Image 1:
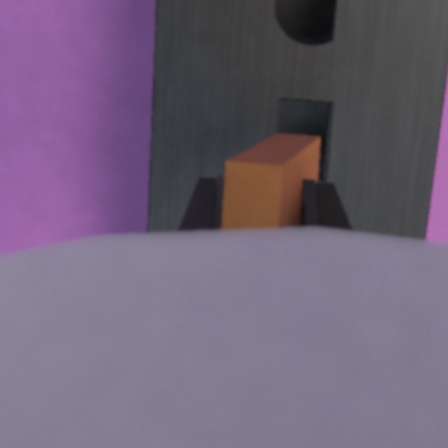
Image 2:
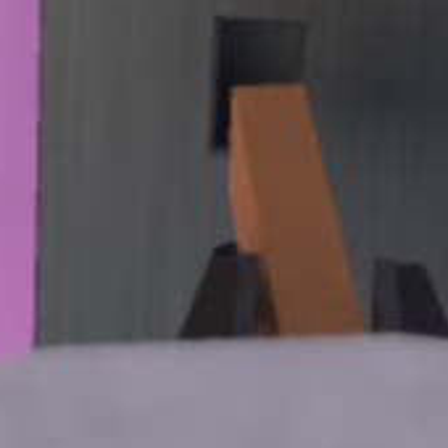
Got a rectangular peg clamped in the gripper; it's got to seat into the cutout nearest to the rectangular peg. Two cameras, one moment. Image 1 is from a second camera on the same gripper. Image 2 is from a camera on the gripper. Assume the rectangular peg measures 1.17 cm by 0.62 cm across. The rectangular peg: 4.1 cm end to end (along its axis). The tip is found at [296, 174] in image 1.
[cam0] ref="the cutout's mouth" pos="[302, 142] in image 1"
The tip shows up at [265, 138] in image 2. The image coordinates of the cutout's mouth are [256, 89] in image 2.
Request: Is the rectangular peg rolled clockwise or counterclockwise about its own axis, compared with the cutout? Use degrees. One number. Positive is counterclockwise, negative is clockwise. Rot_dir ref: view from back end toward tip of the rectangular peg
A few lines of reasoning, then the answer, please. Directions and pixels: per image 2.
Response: Across its tip, its midline runs from [230, 139] to [299, 136]
Matched to the cutout, that would run from [230, 139] to [298, 137]
So it's rolled about 2° counterclockwise
=> +2
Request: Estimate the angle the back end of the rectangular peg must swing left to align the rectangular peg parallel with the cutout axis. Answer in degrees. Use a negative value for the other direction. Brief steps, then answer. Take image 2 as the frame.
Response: Tip at [265, 138]
20 mm back along its center line: [296, 288]
If it were straight, that would be at [257, 225]
The difference has a component of 45.1 px right
At about 12.46 px/mm, that's 45.1 / 12.46 = 3.6 mm
Its back end leans asin(3.6 / 20) = 10° that way, so its tip points left
=> +10
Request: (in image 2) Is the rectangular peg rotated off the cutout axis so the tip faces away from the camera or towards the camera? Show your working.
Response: Tip at [265, 138]
20 mm back along its center line: [296, 288]
If it were straight, that would be at [257, 225]
The difference has a component of 65.2 px away from the camera
At about 11.41 px/mm, that's 65.2 / 11.41 = 5.7 mm
Its back end leans asin(5.7 / 20) = 17° that way, so its tip points towards the camera
=> towards
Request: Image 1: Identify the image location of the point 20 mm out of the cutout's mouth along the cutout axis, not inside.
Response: [306, 197]
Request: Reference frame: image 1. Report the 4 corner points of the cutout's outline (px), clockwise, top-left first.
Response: [280, 101], [330, 104], [323, 182], [274, 179]
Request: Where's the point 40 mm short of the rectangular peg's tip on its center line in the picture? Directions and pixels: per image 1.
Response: [251, 215]
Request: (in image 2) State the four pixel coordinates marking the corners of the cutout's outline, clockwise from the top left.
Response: [219, 21], [300, 27], [291, 156], [212, 150]
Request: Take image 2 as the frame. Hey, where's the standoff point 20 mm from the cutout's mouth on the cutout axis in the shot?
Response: [248, 163]
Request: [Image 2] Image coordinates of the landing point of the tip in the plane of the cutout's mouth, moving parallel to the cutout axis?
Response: [268, 92]
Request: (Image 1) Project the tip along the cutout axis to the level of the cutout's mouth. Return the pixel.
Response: [294, 140]
